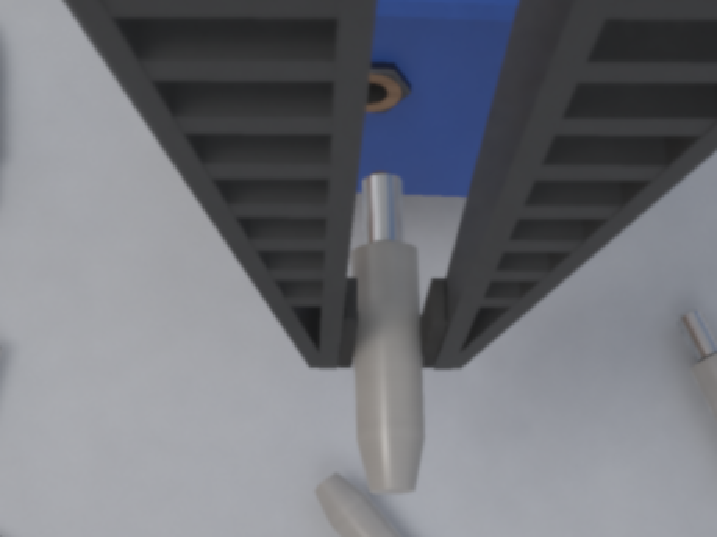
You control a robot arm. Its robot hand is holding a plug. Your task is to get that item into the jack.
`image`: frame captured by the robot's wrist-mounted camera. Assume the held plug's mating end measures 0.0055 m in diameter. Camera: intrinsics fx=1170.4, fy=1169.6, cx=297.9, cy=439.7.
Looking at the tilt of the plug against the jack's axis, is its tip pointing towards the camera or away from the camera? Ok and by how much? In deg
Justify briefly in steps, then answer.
If it were straight, the plug would be seen about 61° from end-on
It's seen about 68° from end-on
Its back end leans 68 - 61 = 7° away from the camera, so its tip points towards the camera
Answer: towards, 7°

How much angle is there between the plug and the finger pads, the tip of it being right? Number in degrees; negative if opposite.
-1

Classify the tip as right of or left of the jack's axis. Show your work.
Tip at (381, 176), jack at (368, 93)
Gap along the axis ≈ 17.3 mm
Pushed straight in, it lands at (383, 67)
Its miss has a component of 14.1 px right
Scale that way ≈ 6.9 px/mm
Offset = 14.1 / 6.9 = 2.0 mm
Answer: right

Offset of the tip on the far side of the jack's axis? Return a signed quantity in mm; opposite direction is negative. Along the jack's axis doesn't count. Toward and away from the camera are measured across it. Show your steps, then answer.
Tip at (381, 176), jack at (368, 93)
Gap along the axis ≈ 17.3 mm
Pushed straight in, it lands at (383, 67)
Its miss has a component of 25.9 px towards the camera
Scale that way ≈ 3.97 px/mm
Offset = 25.9 / 3.97 = 6.5 mm
Answer: -6.5

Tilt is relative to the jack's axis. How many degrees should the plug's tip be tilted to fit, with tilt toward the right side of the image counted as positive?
3°

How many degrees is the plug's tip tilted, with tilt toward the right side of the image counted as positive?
-3°

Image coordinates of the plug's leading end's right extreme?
(395, 175)

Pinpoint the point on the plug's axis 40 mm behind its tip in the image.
(391, 462)

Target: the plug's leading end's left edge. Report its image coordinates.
(367, 176)

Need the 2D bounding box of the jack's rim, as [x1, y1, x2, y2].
[348, 82, 388, 104]

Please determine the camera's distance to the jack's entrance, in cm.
18.1 cm

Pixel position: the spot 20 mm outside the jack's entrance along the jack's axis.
(366, 215)

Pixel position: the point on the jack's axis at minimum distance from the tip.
(366, 198)
